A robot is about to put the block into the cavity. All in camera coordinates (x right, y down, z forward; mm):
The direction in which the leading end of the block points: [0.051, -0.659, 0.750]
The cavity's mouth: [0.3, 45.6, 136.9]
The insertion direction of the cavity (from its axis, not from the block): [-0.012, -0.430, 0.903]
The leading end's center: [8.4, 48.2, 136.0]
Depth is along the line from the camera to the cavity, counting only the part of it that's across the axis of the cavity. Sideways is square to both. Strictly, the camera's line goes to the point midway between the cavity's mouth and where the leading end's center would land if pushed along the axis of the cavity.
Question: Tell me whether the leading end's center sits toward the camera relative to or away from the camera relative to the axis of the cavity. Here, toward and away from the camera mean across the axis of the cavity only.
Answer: away
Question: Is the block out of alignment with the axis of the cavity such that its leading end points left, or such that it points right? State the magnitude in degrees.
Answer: right, 5 degrees
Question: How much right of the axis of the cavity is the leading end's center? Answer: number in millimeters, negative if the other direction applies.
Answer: 7.9
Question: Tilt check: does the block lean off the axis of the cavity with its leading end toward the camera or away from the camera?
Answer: toward
